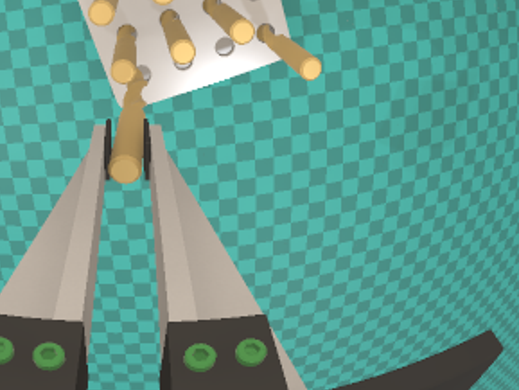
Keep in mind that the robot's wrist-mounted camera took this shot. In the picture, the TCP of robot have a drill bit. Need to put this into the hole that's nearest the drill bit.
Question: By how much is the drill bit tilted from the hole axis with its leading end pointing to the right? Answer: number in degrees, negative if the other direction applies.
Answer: +3

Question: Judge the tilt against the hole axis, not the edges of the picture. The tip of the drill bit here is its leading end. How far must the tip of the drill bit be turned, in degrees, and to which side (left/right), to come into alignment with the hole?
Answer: 3 degrees, left

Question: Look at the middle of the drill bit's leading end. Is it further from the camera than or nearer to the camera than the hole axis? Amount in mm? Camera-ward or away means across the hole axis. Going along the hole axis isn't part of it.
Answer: 8.1 mm nearer

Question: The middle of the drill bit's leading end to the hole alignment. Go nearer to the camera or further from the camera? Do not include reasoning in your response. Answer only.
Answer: further
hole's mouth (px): [141, 74]
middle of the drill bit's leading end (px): [138, 76]
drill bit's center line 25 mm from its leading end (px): [136, 93]

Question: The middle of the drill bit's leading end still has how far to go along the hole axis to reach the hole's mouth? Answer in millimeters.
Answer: Can't tell exactly at this size: roughly 6 to 31 mm. A closer look would settle it.
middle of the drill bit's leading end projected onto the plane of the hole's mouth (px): [138, 61]
